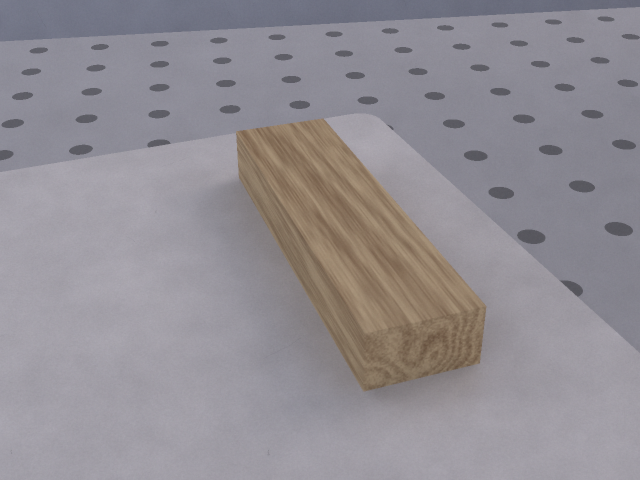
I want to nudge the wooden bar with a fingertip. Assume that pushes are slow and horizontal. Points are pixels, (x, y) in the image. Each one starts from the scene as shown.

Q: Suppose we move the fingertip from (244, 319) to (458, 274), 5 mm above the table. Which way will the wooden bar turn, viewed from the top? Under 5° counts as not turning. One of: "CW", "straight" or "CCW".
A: CCW

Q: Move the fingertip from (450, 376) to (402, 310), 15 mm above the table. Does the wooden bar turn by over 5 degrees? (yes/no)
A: no

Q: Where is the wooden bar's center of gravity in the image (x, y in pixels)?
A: (339, 230)

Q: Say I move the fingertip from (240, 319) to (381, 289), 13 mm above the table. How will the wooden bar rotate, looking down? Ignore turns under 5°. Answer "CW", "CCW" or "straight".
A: CCW

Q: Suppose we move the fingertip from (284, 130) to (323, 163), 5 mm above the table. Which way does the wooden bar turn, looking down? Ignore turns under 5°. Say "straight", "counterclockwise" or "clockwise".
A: straight

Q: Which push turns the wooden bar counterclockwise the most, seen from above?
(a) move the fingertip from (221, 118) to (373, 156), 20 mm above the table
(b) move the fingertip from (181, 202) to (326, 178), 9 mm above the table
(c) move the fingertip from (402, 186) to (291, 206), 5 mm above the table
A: (c)

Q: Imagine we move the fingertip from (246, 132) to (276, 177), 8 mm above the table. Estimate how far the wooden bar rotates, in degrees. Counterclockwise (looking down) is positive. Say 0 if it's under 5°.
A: 0

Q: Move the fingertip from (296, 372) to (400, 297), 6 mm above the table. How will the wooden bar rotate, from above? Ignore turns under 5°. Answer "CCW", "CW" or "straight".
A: CCW

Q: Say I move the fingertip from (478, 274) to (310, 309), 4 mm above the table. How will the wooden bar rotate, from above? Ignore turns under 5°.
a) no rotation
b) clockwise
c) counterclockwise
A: b

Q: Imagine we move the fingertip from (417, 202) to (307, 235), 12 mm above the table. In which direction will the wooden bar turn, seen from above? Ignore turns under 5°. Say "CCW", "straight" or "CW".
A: CCW
